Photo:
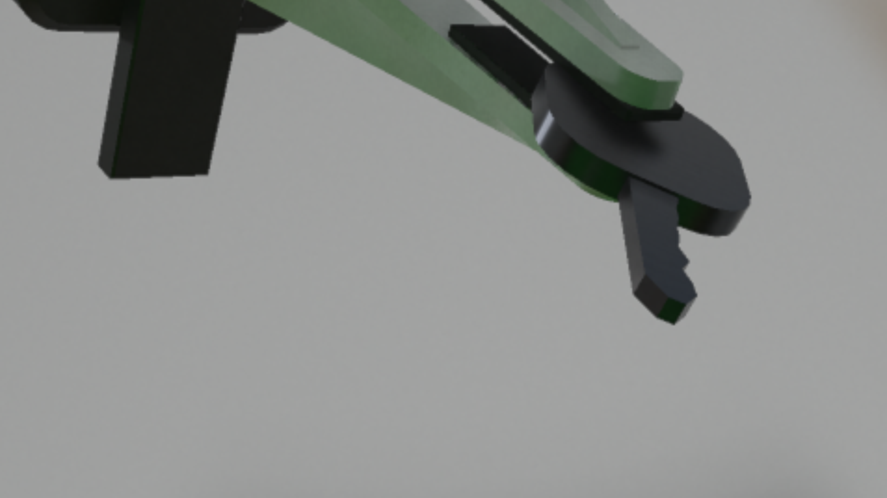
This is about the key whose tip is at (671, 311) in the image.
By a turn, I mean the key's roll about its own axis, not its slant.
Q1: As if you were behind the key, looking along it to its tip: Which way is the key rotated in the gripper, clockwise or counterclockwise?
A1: counterclockwise

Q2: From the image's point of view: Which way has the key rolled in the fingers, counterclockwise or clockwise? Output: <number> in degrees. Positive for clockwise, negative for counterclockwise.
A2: +9

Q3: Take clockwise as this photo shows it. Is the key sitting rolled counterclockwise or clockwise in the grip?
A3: clockwise
